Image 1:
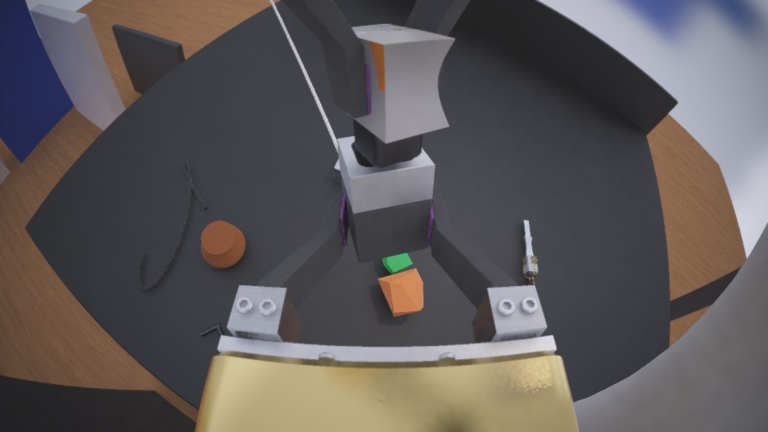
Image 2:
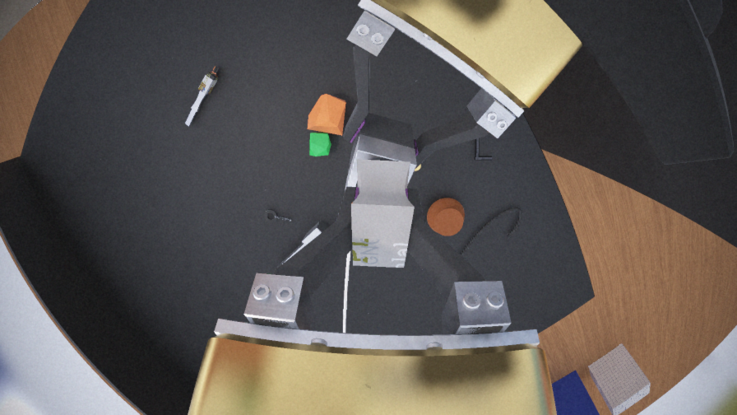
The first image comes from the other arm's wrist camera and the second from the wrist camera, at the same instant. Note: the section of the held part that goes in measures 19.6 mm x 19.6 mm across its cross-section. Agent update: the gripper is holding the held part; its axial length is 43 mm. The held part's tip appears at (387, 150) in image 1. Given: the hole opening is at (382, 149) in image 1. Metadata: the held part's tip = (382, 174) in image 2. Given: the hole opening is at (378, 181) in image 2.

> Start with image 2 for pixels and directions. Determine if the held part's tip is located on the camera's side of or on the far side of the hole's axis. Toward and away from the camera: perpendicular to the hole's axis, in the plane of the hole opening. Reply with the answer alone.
camera's side
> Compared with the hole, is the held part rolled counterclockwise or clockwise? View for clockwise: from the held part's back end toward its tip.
counterclockwise
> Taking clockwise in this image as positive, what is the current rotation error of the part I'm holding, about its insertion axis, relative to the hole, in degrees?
-14°
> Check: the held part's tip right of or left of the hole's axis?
right
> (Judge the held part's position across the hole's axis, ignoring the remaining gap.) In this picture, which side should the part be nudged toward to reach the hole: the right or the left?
It should be nudged toward the left.
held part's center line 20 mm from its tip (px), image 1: (386, 99)
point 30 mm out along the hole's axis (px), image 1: (380, 75)
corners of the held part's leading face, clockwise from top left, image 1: (353, 147), (396, 135), (423, 155), (377, 169)
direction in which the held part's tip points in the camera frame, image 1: [0.02, 0.76, 0.64]
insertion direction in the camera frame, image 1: [0.02, 0.76, 0.64]
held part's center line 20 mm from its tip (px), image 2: (381, 201)
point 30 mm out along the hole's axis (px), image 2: (377, 222)
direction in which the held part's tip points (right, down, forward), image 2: [0.04, -0.68, 0.73]
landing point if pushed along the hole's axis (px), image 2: (382, 170)
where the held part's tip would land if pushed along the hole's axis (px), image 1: (387, 158)
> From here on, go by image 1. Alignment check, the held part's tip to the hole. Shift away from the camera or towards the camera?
away
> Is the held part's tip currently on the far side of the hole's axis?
no
